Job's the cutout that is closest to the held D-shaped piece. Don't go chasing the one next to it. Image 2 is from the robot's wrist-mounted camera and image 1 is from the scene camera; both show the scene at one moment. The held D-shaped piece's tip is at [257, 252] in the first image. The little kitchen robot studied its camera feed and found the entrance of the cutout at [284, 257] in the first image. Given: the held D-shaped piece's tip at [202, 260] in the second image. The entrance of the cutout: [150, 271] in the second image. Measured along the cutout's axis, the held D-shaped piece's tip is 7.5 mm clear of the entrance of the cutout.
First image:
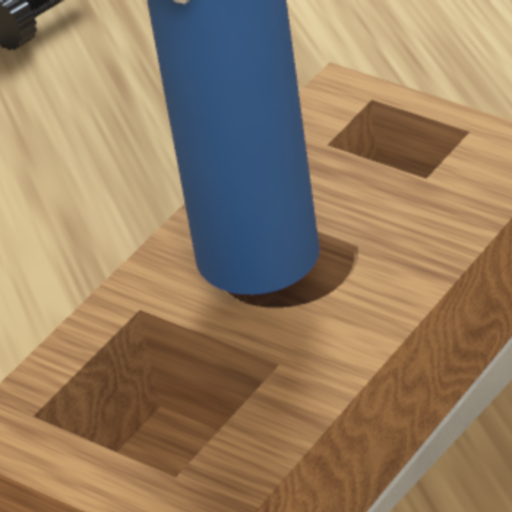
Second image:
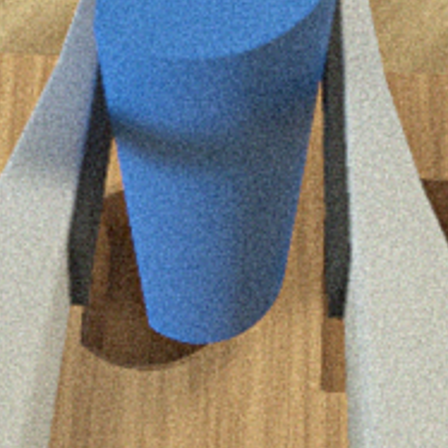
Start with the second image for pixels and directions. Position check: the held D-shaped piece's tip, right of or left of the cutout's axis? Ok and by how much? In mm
right, 8 mm
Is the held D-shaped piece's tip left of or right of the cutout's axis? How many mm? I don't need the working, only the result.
right, 8 mm
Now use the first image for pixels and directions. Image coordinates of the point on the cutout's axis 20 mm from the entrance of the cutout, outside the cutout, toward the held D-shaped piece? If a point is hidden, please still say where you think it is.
[272, 178]
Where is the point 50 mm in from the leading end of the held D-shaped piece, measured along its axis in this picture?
[223, 40]
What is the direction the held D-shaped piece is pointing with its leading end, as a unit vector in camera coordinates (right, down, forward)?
[0.07, 0.70, 0.71]
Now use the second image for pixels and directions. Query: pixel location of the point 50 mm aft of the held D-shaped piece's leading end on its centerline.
[199, 142]
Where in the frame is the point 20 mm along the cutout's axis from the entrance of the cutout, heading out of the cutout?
[143, 234]
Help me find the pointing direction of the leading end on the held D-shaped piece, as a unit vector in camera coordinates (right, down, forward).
[-0.02, 0.38, 0.93]
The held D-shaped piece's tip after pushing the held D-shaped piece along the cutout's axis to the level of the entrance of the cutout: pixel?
[202, 273]
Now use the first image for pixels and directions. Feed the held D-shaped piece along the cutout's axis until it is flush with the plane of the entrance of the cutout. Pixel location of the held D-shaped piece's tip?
[262, 281]
